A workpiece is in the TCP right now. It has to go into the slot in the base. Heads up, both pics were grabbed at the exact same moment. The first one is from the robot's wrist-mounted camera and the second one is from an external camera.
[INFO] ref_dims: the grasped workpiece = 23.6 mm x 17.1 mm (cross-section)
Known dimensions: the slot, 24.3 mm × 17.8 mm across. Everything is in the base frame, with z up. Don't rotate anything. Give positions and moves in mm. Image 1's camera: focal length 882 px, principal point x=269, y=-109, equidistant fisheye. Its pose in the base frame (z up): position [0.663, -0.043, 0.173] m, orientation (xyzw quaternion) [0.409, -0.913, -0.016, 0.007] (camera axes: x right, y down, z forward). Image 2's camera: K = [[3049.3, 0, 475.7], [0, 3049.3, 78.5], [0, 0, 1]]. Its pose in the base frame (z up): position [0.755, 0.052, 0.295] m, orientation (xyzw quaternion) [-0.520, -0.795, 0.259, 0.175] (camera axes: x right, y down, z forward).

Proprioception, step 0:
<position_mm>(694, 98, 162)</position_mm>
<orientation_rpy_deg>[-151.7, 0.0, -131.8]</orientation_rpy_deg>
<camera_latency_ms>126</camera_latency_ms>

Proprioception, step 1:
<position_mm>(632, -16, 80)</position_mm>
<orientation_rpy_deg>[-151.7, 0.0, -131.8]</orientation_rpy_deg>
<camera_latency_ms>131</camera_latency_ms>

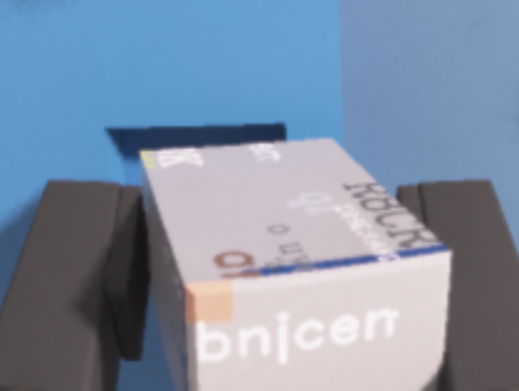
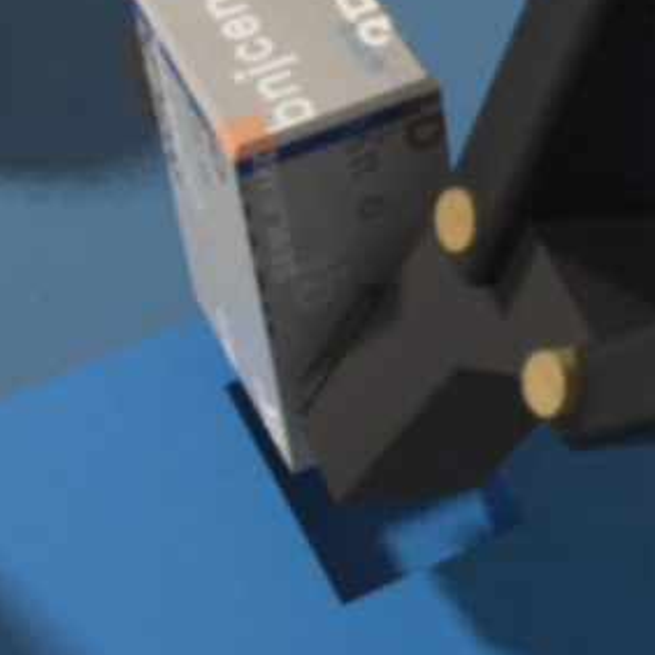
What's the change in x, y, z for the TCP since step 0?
(-62, -114, -82)
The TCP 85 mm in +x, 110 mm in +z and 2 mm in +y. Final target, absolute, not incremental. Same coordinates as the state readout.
(717, -14, 190)
